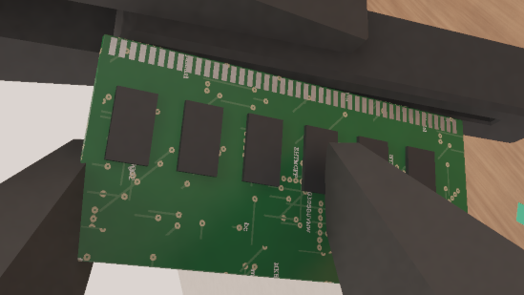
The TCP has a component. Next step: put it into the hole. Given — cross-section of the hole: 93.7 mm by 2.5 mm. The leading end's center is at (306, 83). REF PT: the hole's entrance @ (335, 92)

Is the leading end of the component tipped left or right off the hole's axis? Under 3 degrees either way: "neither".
Right
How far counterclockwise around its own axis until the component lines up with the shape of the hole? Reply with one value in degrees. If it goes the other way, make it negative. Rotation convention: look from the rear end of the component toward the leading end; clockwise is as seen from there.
+5.0
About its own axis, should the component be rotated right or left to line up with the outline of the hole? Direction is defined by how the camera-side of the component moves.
Left
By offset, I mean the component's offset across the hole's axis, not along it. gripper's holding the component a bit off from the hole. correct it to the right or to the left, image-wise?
to the right
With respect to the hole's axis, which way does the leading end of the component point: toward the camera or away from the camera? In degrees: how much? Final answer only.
9.9 degrees toward
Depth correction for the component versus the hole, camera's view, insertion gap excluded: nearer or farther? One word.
farther
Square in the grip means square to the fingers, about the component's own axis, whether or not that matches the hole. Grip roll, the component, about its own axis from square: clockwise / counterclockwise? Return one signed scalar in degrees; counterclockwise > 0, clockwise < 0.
-23.5
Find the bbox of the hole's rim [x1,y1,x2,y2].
[145, 54, 493, 123]
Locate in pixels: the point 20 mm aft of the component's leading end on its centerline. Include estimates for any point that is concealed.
(302, 172)
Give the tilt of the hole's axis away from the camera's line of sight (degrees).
62.9
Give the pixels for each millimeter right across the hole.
4.3
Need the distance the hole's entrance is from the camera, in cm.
13.0 cm
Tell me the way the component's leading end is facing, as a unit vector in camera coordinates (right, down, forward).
[0.09, -0.94, 0.34]
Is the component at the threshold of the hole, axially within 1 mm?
Yes
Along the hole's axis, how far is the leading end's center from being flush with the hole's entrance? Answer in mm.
0.4 mm
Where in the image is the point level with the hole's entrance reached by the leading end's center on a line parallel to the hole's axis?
(305, 81)
